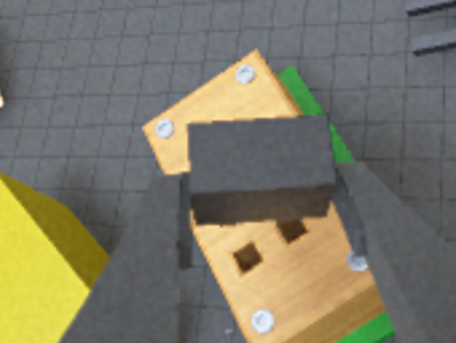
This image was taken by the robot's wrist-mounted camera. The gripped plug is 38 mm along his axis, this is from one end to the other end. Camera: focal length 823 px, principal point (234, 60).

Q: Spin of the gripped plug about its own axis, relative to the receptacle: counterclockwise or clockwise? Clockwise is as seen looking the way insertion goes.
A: Clockwise
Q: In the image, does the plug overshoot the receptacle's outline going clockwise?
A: Yes.
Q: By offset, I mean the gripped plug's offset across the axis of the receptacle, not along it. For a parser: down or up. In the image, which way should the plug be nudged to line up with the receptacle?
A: down
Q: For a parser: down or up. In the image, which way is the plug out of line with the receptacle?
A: up
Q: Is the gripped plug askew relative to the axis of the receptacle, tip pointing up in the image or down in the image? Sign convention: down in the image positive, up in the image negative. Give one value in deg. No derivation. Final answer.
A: 1
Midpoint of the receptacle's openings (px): (268, 242)
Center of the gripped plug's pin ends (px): (255, 216)
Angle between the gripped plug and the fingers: 41°
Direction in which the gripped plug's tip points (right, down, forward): [0.00, 0.46, 0.89]
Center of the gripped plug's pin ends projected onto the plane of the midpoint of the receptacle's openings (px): (272, 229)
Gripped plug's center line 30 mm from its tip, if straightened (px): (199, 173)
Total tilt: 21°
